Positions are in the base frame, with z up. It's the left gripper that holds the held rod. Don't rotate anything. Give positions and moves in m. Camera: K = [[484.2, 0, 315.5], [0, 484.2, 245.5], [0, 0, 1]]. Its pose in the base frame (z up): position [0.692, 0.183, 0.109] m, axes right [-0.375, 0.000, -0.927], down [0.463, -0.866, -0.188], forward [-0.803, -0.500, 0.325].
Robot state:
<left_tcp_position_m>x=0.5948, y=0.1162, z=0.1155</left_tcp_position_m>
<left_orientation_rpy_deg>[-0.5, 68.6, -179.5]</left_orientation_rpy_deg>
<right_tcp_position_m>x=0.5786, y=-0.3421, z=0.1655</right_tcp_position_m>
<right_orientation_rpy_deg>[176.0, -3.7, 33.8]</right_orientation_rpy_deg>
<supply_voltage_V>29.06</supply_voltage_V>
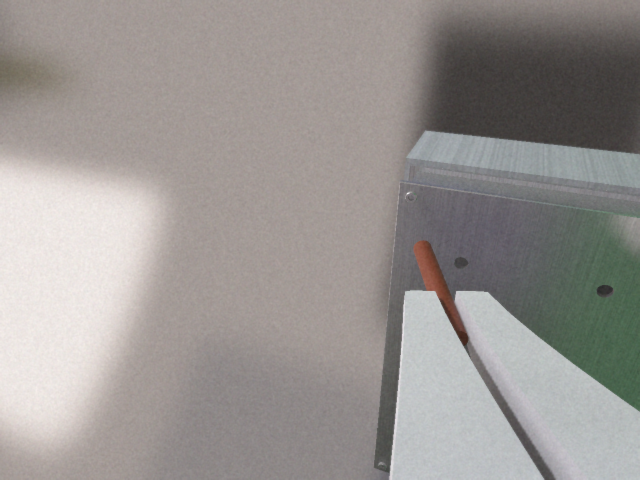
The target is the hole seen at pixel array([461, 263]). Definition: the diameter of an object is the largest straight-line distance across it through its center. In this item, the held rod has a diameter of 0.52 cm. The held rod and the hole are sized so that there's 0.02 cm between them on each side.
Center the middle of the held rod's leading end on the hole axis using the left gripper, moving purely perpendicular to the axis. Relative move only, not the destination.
x=0.0000, y=-0.0351, z=-0.0087
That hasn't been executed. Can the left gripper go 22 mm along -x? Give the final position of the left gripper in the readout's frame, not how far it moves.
x=0.5728, y=0.1162, z=0.1155
